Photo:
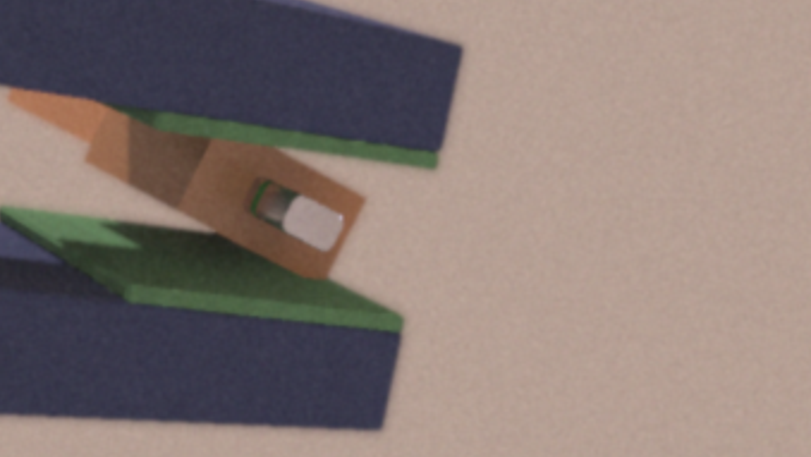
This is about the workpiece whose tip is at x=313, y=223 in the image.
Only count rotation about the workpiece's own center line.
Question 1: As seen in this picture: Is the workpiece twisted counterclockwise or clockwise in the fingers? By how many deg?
18° clockwise

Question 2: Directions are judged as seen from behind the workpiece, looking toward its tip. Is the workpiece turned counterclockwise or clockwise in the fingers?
counterclockwise

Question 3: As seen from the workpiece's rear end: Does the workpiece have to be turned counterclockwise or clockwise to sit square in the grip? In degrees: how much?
18° clockwise
